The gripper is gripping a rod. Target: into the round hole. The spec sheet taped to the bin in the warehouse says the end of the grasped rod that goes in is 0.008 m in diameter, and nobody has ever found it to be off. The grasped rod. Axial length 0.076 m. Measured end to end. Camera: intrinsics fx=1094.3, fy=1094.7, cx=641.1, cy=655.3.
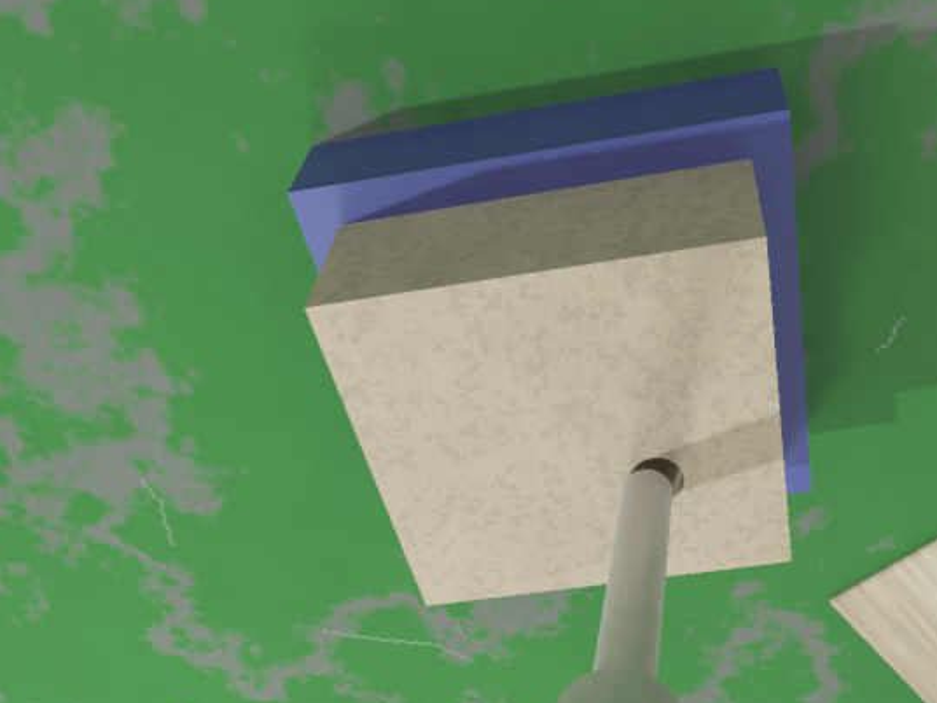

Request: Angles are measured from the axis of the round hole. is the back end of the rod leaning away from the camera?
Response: no

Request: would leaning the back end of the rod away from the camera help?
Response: yes

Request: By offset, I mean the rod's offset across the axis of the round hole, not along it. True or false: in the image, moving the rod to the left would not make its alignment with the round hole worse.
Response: False

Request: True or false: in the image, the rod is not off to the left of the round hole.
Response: False

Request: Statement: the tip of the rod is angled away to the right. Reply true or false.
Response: true
